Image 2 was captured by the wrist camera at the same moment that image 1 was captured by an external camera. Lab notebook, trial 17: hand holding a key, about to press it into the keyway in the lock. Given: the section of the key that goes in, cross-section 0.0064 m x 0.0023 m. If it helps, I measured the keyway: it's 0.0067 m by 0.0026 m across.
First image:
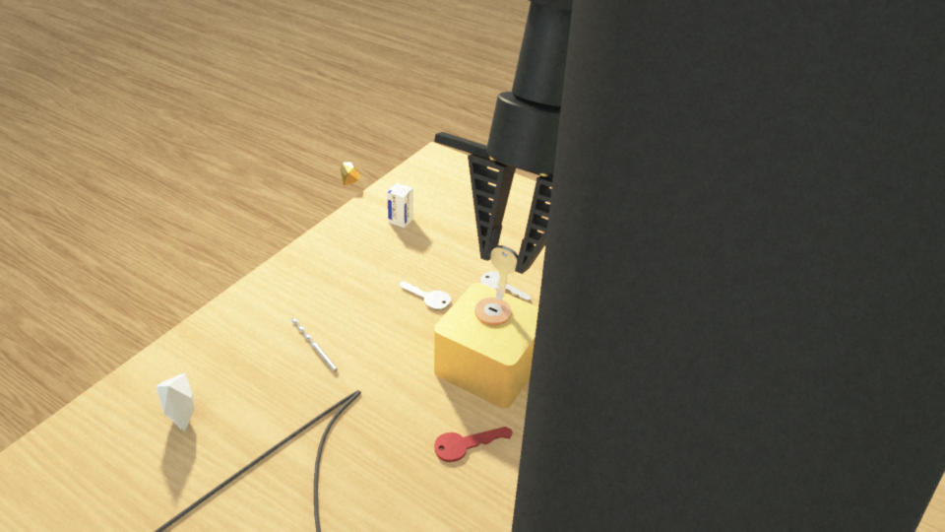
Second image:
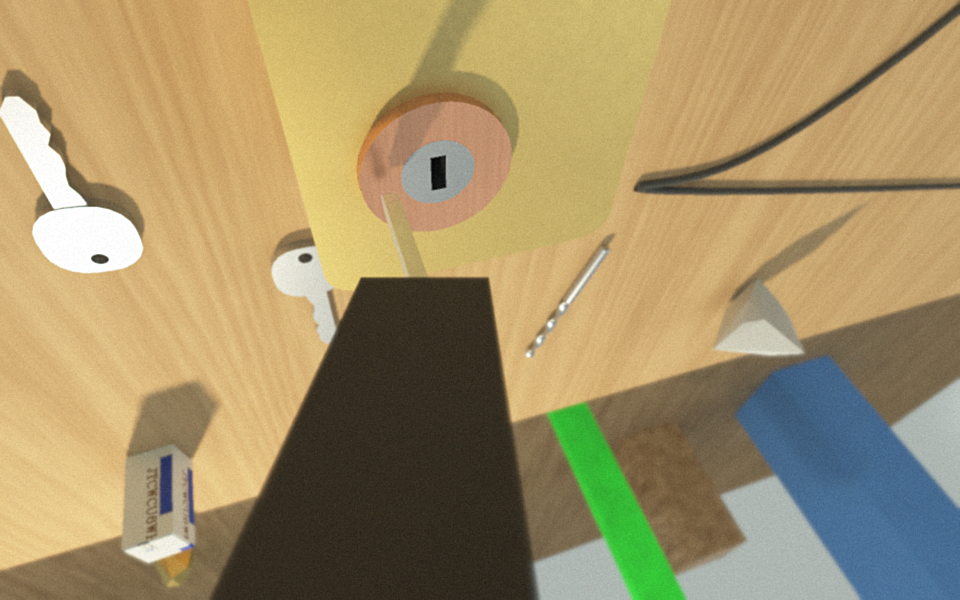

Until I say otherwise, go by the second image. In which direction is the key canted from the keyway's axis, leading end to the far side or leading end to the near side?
far side

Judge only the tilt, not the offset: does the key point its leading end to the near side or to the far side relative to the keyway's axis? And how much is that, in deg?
2° to the far side

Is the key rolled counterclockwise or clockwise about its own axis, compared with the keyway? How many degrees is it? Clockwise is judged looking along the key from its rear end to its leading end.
2° counterclockwise
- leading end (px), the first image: [499, 298]
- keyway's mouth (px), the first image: [493, 309]
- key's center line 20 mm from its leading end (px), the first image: [502, 277]
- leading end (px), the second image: [388, 198]
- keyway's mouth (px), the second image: [438, 173]
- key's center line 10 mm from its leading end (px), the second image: [403, 240]
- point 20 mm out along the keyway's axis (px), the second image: [478, 259]
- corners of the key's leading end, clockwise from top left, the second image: [380, 194], [395, 191], [396, 201], [382, 204]
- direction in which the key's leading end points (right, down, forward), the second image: [-0.31, -0.73, 0.61]
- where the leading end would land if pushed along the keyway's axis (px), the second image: [384, 185]
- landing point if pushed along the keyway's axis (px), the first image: [498, 301]

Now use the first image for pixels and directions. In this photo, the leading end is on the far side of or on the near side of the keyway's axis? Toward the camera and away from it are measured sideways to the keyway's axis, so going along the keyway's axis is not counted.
far side

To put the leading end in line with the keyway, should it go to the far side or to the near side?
near side
